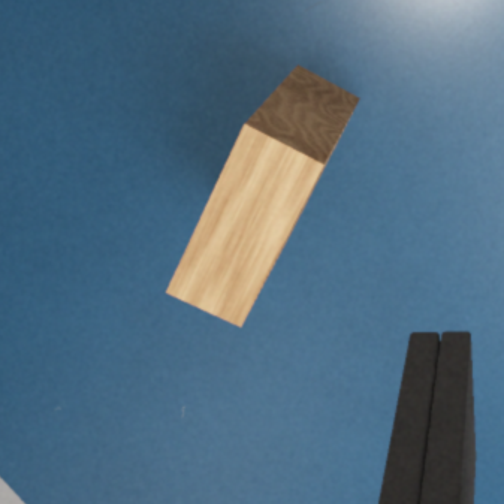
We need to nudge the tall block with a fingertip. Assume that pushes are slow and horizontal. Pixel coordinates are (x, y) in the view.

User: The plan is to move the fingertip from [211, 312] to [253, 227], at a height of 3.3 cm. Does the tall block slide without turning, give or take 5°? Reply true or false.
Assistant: true

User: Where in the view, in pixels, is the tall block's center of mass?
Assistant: [271, 187]

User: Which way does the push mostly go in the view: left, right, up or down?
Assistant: up
